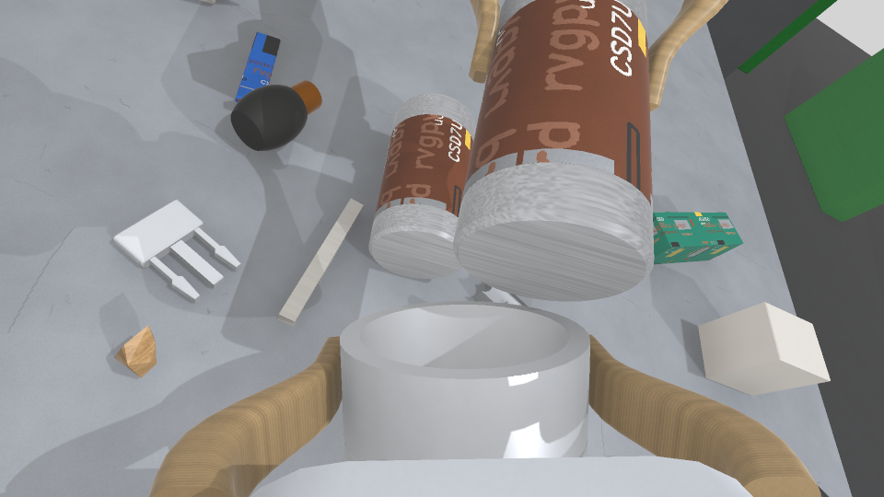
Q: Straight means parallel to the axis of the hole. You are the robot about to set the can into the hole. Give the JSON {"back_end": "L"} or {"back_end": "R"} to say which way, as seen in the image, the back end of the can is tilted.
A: {"back_end": "R"}
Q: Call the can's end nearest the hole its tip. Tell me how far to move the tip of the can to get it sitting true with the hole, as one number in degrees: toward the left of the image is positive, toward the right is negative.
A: -7°
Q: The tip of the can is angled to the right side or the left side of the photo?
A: It is angled to the left side.
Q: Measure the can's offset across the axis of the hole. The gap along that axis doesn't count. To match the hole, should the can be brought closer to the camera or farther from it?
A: Closer
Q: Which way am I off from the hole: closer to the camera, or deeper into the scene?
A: Deeper into the scene.
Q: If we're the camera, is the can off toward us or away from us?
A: away from us
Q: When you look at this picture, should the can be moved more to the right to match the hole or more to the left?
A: left
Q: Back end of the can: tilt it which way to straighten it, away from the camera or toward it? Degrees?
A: Toward the camera, 34°
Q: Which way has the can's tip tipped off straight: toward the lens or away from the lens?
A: Toward the lens, by 34°.
